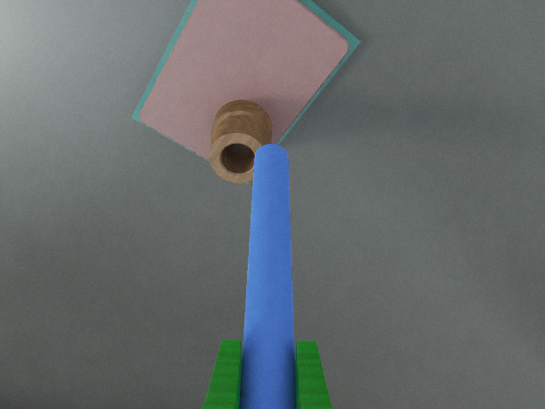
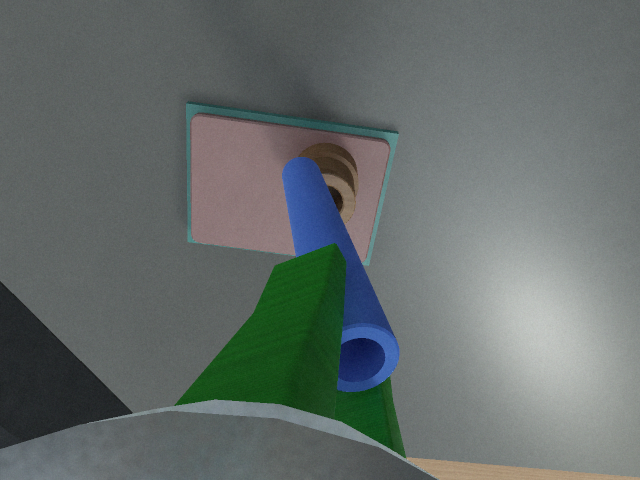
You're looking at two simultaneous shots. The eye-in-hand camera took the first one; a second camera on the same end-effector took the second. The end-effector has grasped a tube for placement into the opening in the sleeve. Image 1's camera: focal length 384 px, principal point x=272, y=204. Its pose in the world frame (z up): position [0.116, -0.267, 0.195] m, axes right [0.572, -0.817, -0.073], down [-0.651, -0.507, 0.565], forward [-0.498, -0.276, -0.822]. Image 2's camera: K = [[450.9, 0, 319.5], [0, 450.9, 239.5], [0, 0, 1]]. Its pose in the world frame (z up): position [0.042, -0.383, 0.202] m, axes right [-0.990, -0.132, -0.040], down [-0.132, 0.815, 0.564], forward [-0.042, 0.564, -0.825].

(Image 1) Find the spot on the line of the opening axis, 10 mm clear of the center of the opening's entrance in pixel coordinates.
x=236, y=171
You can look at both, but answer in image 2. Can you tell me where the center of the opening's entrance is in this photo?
x=323, y=203
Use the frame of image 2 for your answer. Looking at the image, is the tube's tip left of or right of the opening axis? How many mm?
Left, 10 mm
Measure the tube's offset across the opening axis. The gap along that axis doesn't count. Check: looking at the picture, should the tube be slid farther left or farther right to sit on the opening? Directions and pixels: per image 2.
Farther right
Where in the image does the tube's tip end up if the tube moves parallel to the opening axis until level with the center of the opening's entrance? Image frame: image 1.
x=271, y=155
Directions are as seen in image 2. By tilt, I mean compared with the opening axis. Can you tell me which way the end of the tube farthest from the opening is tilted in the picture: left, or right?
Right
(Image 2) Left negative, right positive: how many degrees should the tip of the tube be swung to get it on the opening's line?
8°
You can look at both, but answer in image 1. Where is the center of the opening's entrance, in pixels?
x=237, y=159
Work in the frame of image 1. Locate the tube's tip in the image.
x=271, y=157
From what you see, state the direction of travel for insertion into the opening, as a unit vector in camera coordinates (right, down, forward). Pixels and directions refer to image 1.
[0.01, -0.60, 0.80]
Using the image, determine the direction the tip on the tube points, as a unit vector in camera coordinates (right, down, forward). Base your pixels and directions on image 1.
[0.01, -0.73, 0.68]
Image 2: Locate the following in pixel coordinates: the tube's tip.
x=301, y=175
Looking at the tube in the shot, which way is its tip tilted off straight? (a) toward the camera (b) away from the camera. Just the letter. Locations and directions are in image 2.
b
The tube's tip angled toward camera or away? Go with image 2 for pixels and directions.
away
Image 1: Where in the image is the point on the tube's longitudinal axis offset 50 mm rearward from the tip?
x=270, y=249
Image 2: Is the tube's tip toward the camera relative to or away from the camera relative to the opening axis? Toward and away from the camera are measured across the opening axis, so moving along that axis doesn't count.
Toward
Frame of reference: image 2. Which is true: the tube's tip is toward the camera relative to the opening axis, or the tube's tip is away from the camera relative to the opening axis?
Toward
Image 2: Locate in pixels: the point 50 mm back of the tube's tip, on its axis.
x=316, y=226
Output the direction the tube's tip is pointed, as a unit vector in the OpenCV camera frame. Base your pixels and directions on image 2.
[-0.13, -0.42, 0.90]
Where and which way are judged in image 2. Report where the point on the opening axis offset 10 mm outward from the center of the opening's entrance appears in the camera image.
x=323, y=214
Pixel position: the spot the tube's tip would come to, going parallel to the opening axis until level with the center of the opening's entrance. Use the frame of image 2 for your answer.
x=301, y=174
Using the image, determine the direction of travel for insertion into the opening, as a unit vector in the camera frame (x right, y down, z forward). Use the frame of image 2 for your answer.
[0.03, -0.50, 0.87]
